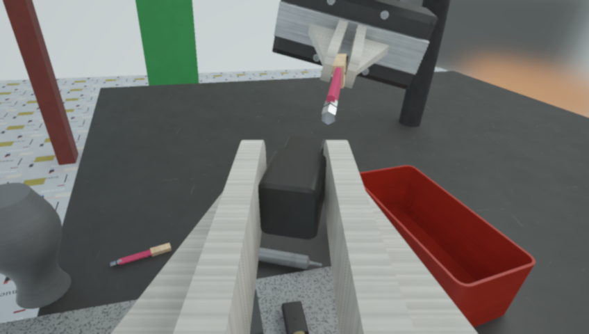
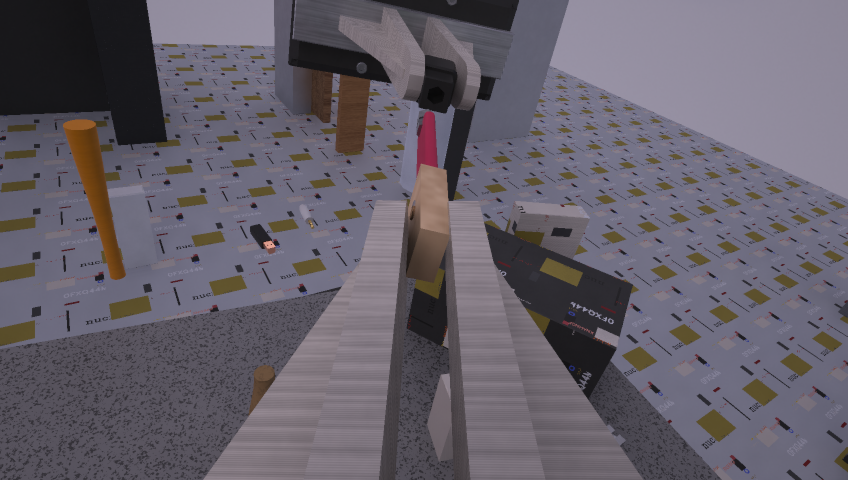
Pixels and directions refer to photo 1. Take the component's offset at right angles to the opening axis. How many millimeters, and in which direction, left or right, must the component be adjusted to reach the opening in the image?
2.8 mm, left
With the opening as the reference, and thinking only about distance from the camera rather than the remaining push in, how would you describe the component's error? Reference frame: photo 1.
Closer to the camera than the target
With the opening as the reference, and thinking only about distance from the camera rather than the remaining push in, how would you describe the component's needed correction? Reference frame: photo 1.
Further from the camera
